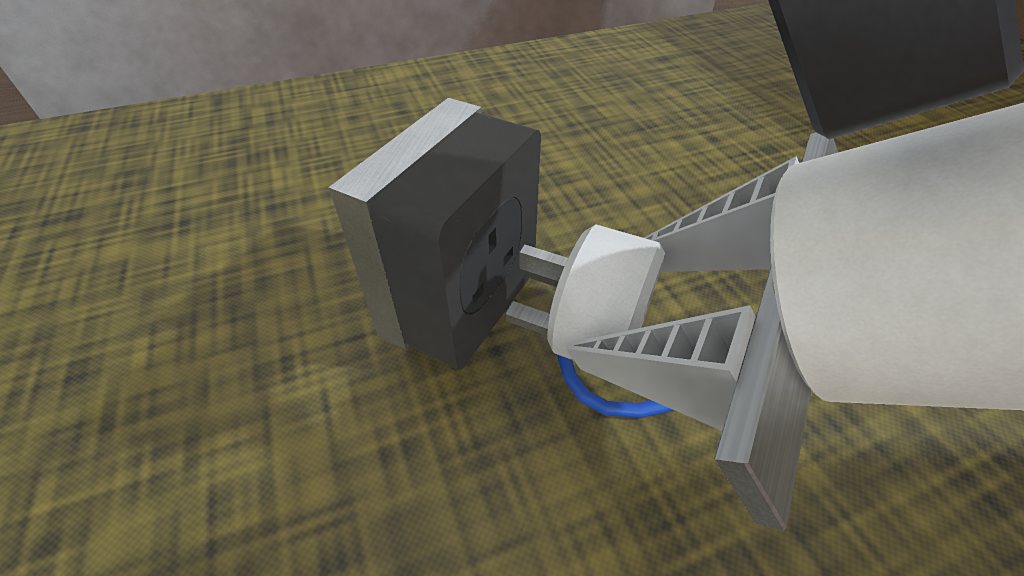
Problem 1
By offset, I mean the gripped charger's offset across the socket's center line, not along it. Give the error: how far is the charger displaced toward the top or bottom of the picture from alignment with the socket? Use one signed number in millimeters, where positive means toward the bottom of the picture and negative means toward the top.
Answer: +1.3 mm

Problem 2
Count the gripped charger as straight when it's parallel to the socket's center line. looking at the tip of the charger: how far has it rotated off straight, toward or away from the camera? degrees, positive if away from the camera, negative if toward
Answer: -3°

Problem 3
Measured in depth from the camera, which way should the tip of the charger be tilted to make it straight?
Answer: Away from the camera

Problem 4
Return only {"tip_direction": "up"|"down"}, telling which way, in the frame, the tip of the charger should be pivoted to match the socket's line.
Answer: {"tip_direction": "up"}

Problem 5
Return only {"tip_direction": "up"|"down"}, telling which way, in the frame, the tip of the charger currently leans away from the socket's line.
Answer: {"tip_direction": "down"}

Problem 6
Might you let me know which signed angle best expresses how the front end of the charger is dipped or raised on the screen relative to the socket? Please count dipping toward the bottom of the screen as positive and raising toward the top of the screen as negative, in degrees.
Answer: +3°
